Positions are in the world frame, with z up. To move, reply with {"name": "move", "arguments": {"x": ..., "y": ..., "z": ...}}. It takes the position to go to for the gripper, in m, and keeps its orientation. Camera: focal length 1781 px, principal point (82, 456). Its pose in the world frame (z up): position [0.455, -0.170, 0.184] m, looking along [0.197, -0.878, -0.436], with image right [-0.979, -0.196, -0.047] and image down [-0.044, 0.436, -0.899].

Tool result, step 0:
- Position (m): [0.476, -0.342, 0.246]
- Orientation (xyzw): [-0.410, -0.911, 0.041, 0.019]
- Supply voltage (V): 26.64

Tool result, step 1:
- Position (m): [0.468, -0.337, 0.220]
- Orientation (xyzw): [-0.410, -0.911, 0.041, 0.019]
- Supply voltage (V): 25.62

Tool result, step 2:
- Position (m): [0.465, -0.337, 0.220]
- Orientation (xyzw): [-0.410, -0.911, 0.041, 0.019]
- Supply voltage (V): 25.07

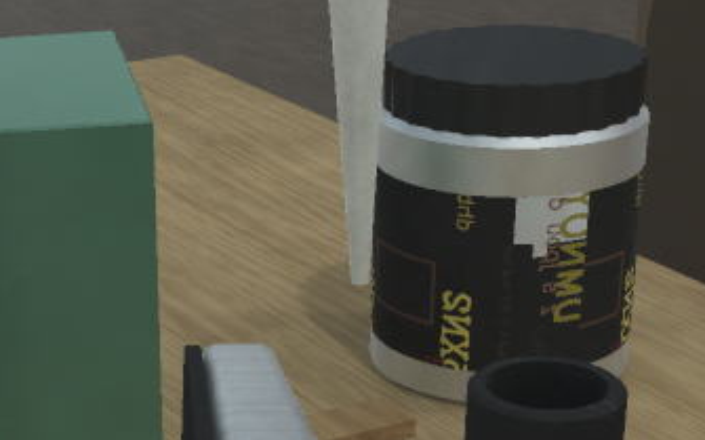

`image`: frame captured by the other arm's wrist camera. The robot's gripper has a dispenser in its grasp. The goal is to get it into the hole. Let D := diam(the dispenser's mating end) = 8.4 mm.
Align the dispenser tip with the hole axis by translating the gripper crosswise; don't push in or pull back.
{"name": "move", "arguments": {"x": 0.448, "y": -0.320, "z": 0.220}}
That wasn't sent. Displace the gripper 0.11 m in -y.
{"name": "move", "arguments": {"x": 0.465, "y": -0.447, "z": 0.220}}
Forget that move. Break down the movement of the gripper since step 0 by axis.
[-0.011, 0.005, -0.026]
